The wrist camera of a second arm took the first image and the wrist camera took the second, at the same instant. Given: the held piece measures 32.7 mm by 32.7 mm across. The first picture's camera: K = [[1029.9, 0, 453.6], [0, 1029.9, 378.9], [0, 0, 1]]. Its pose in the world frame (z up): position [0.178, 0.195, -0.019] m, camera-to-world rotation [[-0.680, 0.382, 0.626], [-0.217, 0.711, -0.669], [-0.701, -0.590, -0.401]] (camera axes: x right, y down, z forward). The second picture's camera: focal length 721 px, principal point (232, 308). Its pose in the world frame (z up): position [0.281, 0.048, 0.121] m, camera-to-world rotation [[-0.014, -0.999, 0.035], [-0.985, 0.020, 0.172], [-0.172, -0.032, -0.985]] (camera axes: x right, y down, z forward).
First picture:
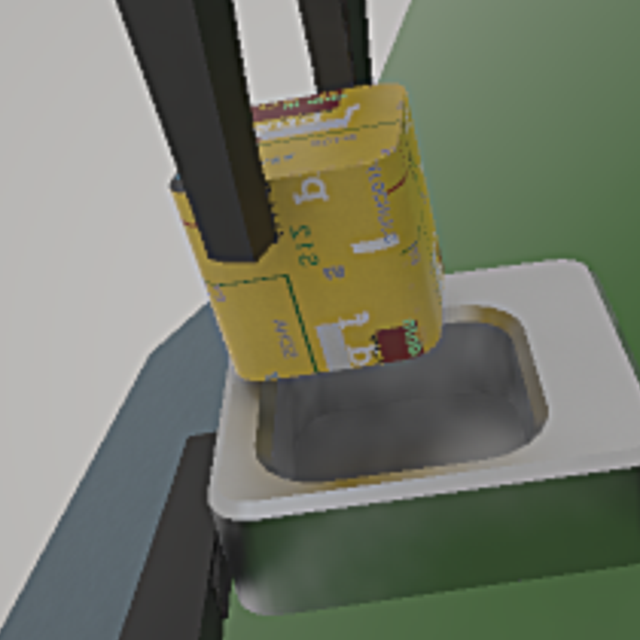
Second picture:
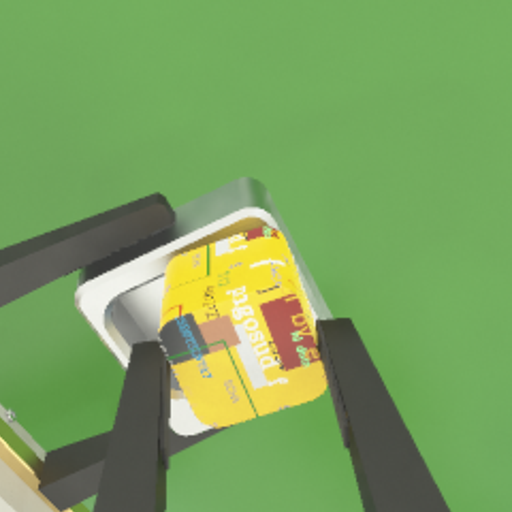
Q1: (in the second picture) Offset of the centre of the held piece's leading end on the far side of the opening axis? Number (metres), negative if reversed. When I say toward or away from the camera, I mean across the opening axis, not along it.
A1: -0.0139

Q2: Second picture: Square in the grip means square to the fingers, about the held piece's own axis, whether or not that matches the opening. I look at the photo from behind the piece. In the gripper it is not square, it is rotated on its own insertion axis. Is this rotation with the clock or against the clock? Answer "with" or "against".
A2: against

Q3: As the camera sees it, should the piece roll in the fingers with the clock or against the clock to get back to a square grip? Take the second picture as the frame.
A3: with the clock

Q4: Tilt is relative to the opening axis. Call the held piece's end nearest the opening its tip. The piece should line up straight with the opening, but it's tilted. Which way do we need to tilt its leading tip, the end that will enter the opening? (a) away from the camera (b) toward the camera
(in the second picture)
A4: b

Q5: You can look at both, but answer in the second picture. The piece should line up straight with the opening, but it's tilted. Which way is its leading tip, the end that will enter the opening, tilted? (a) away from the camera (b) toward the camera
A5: a

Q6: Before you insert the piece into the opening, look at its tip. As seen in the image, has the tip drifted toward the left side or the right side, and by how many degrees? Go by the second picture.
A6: The right side, 2 degrees

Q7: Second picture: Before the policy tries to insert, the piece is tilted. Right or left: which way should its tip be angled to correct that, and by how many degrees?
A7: Left, 2 degrees

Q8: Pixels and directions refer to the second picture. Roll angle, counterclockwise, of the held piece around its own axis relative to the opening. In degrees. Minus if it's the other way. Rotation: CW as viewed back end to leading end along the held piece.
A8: -6

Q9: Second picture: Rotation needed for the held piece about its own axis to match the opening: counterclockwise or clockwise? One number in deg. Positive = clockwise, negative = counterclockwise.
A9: -6
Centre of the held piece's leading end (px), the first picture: (344, 315)
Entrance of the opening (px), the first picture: (398, 383)
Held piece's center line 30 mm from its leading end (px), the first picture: (295, 143)
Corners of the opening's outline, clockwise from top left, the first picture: (278, 335), (505, 305), (543, 442), (265, 481)
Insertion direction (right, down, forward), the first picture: [0.10, 0.82, 0.56]
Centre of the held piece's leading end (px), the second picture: (239, 293)
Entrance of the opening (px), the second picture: (194, 332)
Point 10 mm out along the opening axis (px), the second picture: (194, 354)
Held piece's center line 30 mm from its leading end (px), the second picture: (244, 357)
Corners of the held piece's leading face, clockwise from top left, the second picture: (158, 261), (278, 219), (316, 323), (204, 359)
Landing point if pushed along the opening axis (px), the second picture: (238, 287)
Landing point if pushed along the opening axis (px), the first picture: (347, 331)

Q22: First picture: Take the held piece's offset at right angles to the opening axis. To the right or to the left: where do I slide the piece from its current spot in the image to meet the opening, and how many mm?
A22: To the right, 6.5 mm

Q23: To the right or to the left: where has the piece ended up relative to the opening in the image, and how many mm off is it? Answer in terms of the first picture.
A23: To the left, 6.5 mm
